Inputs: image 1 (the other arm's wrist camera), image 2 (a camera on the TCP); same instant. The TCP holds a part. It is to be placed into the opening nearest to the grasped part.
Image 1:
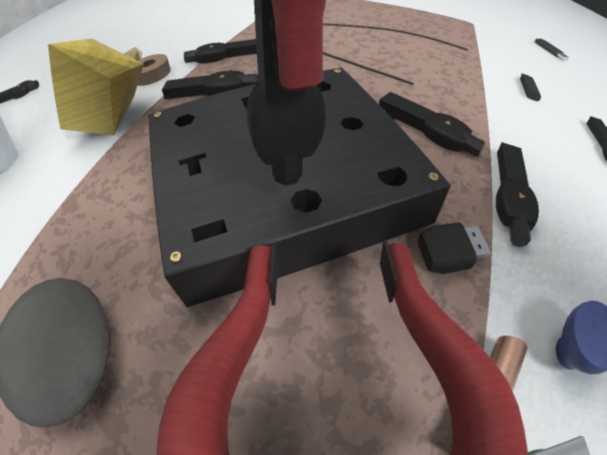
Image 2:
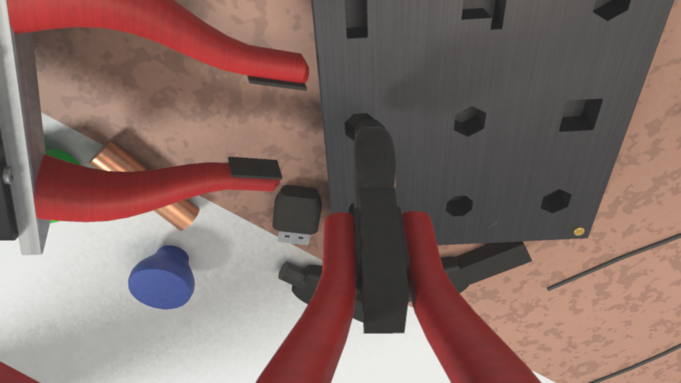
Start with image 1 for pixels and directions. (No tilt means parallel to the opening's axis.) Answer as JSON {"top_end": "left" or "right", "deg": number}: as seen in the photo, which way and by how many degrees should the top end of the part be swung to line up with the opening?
{"top_end": "left", "deg": 2}

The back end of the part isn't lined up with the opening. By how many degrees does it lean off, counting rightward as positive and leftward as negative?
+2°

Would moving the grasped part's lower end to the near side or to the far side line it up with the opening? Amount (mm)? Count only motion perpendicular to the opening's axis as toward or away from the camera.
near side, 0.5 mm

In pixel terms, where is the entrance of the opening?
[306, 200]

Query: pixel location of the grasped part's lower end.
[287, 175]

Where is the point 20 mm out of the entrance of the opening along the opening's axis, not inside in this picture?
[305, 159]

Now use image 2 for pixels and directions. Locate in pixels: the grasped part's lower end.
[369, 131]

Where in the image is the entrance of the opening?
[360, 127]

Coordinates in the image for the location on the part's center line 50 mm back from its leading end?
[380, 255]

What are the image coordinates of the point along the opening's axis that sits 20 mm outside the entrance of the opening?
[363, 161]

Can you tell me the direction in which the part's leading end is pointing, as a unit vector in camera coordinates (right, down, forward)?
[0.00, -0.64, 0.77]

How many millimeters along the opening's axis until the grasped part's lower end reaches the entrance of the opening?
12.7 mm

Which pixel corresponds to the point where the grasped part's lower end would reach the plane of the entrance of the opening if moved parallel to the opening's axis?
[367, 112]

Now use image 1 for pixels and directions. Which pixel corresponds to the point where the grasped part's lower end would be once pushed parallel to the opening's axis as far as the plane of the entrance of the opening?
[289, 200]
